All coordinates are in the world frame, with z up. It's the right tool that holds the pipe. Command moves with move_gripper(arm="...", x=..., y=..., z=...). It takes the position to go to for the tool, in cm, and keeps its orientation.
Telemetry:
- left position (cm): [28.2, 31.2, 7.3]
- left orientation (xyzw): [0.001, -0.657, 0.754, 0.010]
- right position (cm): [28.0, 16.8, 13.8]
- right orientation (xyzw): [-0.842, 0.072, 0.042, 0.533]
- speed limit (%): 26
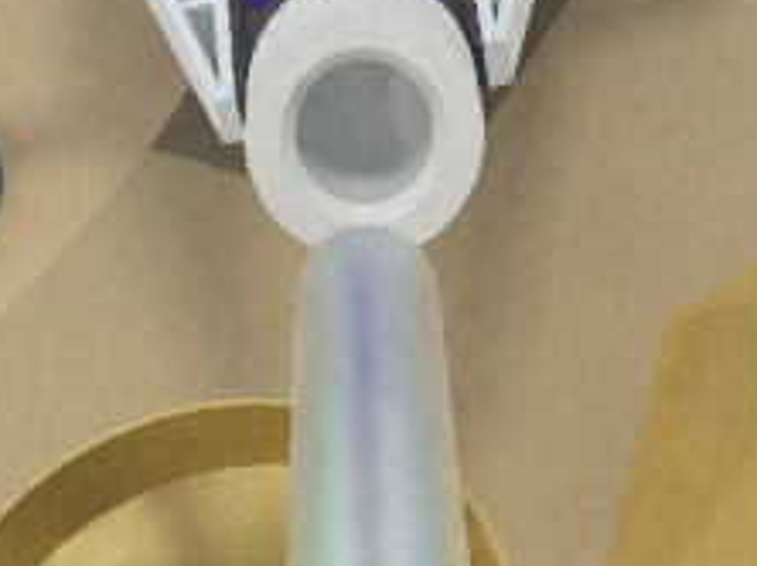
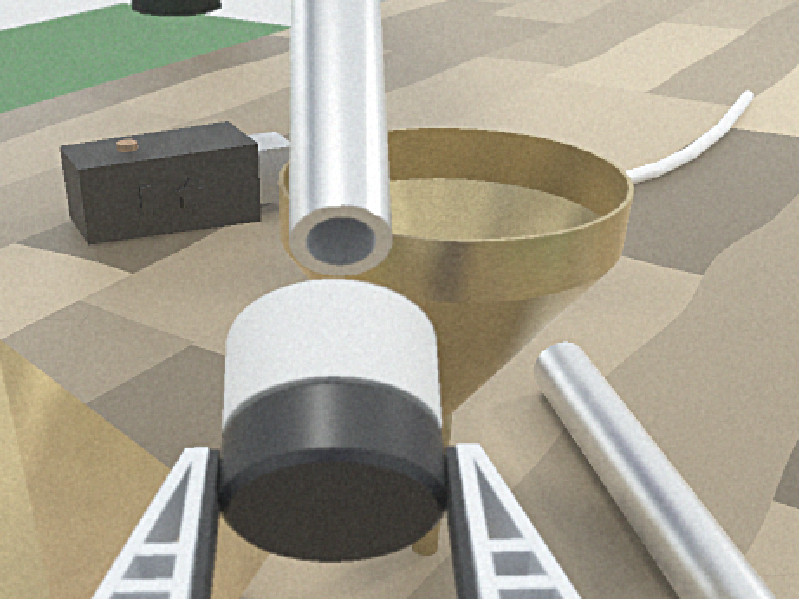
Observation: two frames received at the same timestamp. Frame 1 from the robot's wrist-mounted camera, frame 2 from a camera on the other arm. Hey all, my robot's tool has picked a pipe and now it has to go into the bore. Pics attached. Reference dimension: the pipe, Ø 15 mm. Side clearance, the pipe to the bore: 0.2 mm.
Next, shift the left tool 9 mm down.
move_gripper(arm="left", x=28.2, y=31.2, z=6.4)
